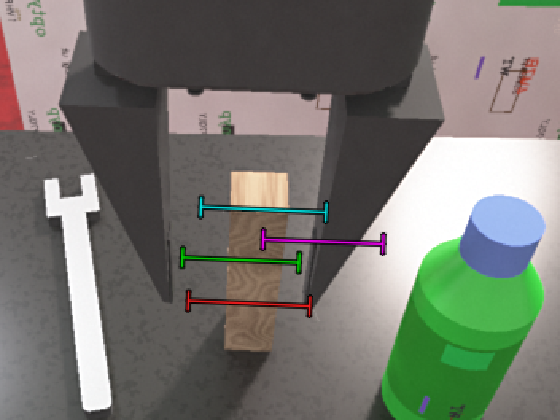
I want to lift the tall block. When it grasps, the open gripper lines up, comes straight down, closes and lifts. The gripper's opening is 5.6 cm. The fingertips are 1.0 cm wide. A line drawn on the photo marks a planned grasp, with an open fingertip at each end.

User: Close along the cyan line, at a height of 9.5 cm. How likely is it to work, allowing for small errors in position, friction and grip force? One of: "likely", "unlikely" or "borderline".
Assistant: likely
